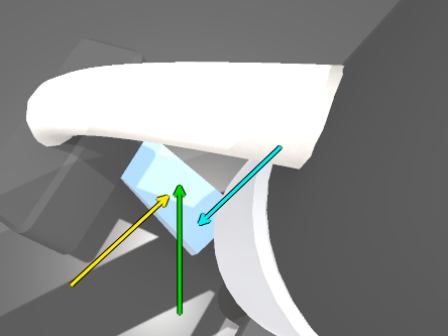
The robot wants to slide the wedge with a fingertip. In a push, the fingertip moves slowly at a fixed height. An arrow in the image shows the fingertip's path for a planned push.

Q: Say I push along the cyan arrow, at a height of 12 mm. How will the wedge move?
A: It slides, and turns clockwise by about 40° (seen from above).
